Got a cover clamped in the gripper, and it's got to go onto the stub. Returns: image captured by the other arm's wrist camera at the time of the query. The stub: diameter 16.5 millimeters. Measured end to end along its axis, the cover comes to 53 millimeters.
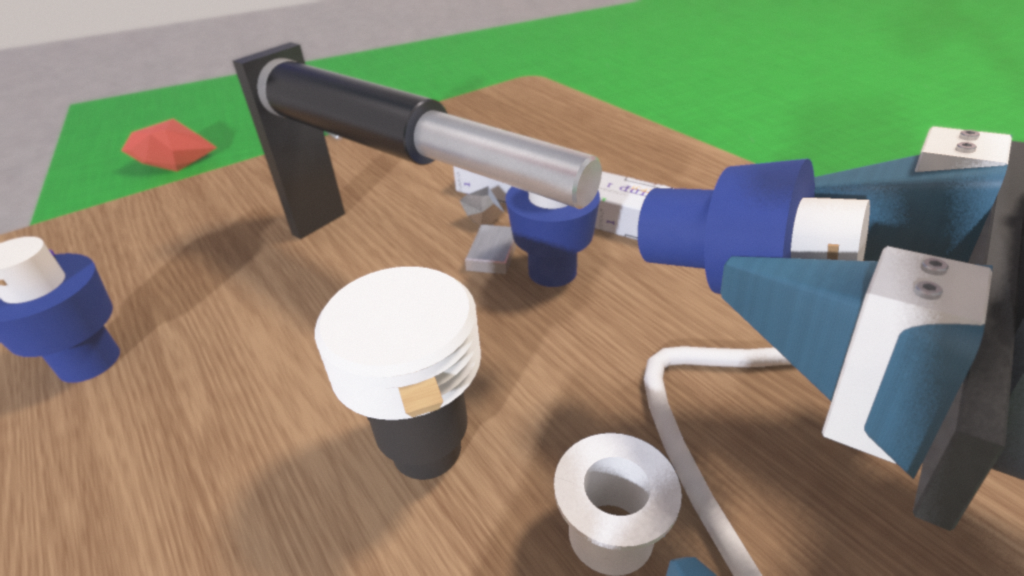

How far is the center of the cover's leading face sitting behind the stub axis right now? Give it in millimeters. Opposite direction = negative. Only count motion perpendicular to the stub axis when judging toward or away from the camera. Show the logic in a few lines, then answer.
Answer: Leading end at (652, 225), stub at (589, 183)
Gap along the axis ≈ 21.7 mm
Pushed straight on, it lands at (588, 204)
Its miss has a component of 5.6 px away from the viewer
Scale that way ≈ 1.44 px/mm
Offset = 5.6 / 1.44 = 3.9 mm
Final answer: 3.9
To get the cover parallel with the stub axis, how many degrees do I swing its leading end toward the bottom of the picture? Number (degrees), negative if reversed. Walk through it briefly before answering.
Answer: Leading end at (652, 225)
50 mm back along its center line: (848, 239)
If it were straight, that would be at (835, 286)
The difference has a component of 48.8 px toward the top of the picture
At about 4.19 px/mm, that's 48.8 / 4.19 = 11.6 mm
Its rear end leans asin(11.6 / 50) = 13° that way, so its leading end points toward the bottom of the picture
Final answer: -13
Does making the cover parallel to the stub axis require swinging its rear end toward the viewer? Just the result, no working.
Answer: no
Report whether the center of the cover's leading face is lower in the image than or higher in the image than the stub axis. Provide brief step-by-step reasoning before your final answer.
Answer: Leading end at (652, 225), stub at (589, 183)
Gap along the axis ≈ 21.7 mm
Pushed straight on, it lands at (588, 204)
Its miss has a component of 19.9 px toward the bottom of the picture
Scale that way ≈ 3.33 px/mm
Offset = 19.9 / 3.33 = 6.0 mm
Final answer: lower
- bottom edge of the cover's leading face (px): (647, 262)
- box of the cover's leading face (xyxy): [637, 187, 666, 262]
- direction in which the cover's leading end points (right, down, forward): [-0.81, -0.13, 0.57]
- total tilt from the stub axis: 14°
